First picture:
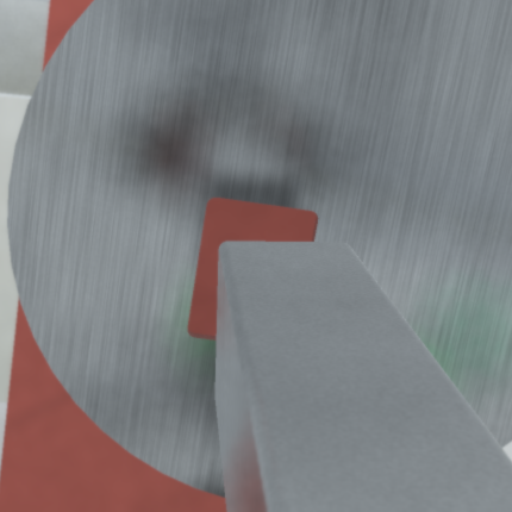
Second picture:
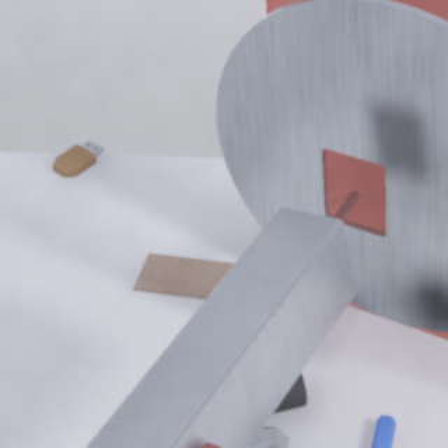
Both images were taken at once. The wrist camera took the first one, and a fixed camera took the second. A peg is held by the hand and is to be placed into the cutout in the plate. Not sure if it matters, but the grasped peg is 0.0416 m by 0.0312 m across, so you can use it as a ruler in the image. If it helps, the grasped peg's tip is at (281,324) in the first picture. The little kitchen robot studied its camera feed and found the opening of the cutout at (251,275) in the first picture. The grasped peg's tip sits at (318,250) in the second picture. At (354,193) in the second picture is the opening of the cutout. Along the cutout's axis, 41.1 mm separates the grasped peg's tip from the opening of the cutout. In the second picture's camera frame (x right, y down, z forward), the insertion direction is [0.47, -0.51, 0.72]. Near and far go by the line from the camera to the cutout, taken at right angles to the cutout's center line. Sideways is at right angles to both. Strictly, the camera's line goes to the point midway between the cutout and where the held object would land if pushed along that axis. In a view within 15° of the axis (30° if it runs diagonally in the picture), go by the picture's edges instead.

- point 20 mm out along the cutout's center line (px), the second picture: (334,219)
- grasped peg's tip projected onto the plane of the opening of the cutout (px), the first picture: (264,273)
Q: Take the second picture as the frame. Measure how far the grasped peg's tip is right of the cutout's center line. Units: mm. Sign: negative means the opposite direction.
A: +2.6
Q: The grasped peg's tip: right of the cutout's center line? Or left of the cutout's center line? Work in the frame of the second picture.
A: right
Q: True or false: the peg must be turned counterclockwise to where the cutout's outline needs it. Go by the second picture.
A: False
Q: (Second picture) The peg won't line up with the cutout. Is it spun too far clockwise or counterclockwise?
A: It's spun 8° too far counterclockwise.
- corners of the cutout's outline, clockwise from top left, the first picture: (207,196), (319,211), (293,351), (186,336)
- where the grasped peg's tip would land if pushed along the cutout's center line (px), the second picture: (361,193)
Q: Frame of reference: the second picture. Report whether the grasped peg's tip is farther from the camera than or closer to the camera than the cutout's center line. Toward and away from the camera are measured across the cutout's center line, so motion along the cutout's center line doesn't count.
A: closer
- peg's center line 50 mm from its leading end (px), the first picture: (314,419)
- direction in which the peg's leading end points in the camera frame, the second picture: [0.47, -0.51, 0.72]
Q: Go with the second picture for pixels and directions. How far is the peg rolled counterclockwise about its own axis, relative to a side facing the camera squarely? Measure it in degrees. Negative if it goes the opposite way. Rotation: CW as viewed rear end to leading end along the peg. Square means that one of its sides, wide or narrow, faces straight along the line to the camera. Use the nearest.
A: +36
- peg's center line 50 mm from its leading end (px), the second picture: (261,326)
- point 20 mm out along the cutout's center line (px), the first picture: (258,297)
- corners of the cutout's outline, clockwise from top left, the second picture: (321,147), (385,166), (386,238), (324,218)
